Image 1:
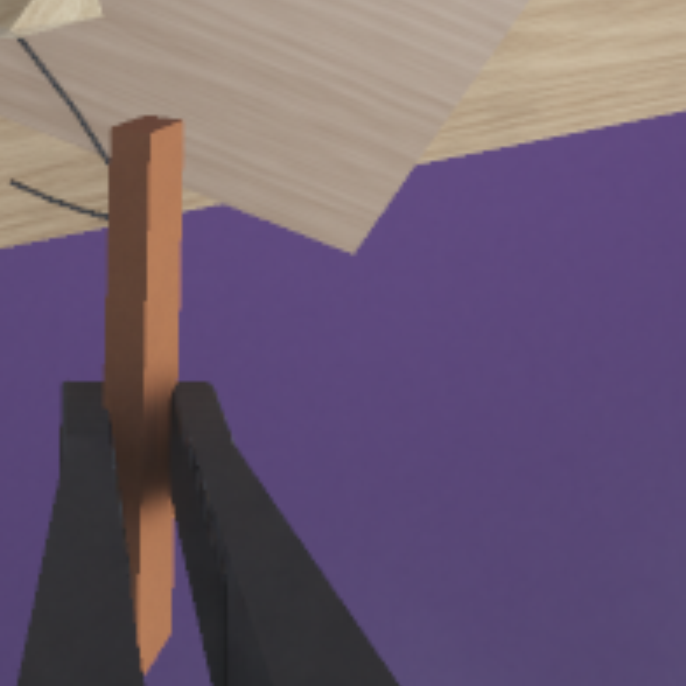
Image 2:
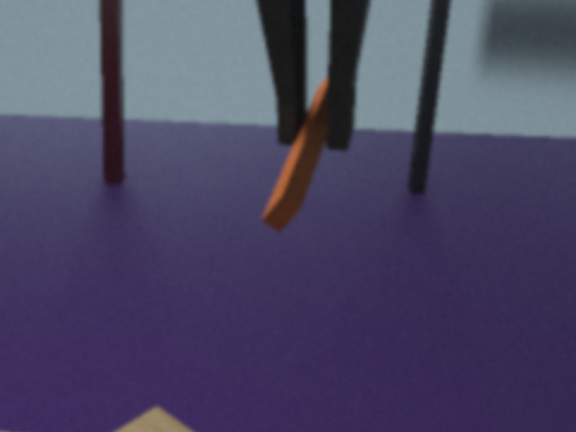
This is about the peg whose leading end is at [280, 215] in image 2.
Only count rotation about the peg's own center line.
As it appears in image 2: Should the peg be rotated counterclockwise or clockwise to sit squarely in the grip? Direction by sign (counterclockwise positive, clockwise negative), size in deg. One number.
32

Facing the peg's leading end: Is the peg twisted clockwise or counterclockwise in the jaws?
Clockwise

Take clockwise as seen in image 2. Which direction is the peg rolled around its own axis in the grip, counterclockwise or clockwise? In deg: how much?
Clockwise, 32°
